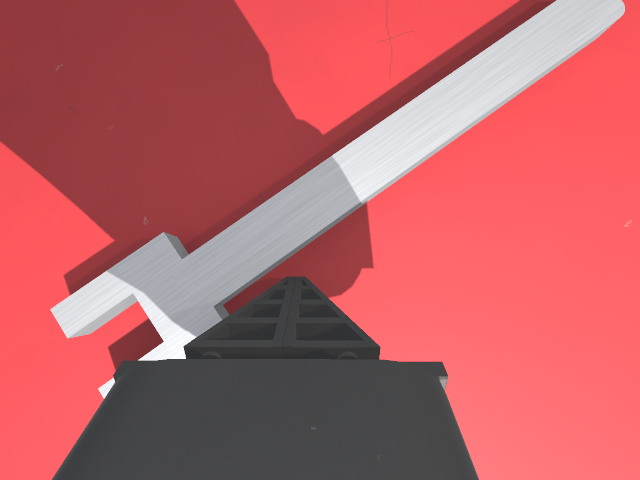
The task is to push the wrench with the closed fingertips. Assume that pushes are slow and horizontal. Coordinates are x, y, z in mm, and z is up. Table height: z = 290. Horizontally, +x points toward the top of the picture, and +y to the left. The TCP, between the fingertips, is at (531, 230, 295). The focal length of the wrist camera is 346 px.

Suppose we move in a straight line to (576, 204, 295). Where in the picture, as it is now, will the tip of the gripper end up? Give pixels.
(354, 178)

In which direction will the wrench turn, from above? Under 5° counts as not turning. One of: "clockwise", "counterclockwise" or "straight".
straight

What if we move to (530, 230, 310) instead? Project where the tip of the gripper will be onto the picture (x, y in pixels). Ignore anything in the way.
(293, 284)
